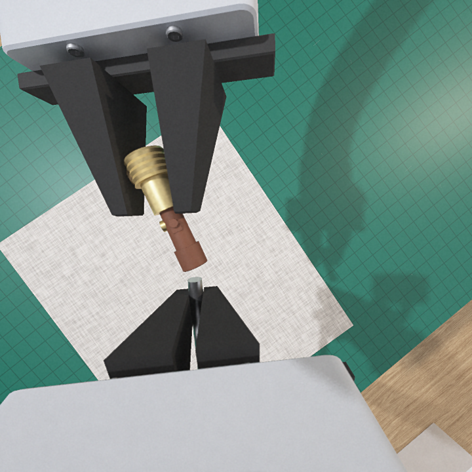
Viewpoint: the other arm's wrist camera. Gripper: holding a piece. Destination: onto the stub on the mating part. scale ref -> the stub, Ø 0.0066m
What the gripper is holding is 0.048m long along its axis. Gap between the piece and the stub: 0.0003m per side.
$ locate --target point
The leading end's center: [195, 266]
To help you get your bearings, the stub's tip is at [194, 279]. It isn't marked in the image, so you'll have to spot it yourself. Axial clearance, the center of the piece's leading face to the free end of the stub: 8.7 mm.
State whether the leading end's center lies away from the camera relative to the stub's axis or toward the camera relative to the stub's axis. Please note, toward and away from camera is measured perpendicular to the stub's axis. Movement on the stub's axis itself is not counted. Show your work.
Leading end at [195, 266], stub at [194, 279]
Gap along the axis ≈ 8.7 mm
Pushed straight on, it lands at [197, 286]
Its miss has a component of 7.0 px toward the camera
Scale that way ≈ 0.88 px/mm
Offset = 7.0 / 0.88 = 8.0 mm
Answer: toward
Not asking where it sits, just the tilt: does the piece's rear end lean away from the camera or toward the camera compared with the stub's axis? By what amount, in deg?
away, 9°
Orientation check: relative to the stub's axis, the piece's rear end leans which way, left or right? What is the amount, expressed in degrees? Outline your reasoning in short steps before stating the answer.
Leading end at [195, 266]
30 mm back along its center line: [163, 197]
If it were straight, that would be at [187, 191]
The difference has a component of 25.2 px left
At about 2.65 px/mm, that's 25.2 / 2.65 = 9.5 mm
Its rear end leans asin(9.5 / 30) = 18° that way, so its leading end points right
Answer: left, 18°
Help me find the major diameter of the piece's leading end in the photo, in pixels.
27 px
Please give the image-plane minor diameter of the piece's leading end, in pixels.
4 px
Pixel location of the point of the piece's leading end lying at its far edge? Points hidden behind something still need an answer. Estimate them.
[196, 264]
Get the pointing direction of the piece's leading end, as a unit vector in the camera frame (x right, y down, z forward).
[0.40, 0.91, 0.12]
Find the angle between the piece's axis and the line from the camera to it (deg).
82°
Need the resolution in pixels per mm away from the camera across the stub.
0.8
